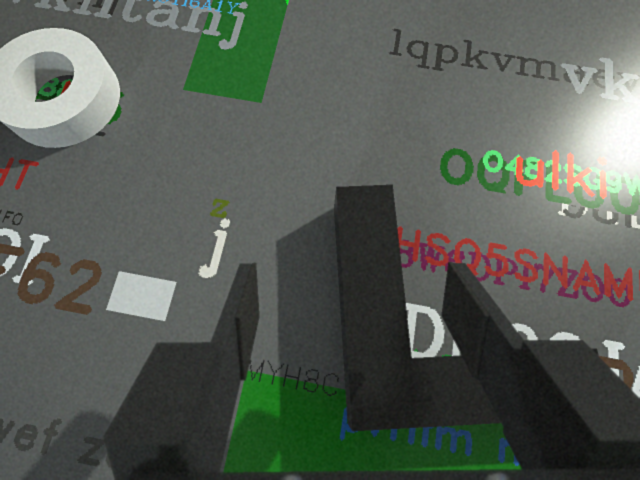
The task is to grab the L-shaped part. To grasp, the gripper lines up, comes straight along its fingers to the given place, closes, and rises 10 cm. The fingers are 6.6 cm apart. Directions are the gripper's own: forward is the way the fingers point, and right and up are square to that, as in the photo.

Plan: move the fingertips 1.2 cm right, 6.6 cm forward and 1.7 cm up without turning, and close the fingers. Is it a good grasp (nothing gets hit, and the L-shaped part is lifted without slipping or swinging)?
Yes

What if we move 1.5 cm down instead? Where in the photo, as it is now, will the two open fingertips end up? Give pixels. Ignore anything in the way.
[260, 325] and [439, 324]

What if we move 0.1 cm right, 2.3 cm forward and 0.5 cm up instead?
[267, 250] and [432, 249]

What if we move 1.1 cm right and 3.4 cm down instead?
[290, 368] and [461, 366]

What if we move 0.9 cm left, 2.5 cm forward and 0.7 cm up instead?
[243, 243] and [407, 242]

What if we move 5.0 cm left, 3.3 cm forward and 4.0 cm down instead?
[162, 330] and [306, 330]

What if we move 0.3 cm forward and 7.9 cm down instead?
[269, 448] and [421, 446]

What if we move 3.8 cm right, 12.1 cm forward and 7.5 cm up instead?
[346, 62] and [466, 63]

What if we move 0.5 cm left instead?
[244, 290] and [430, 289]
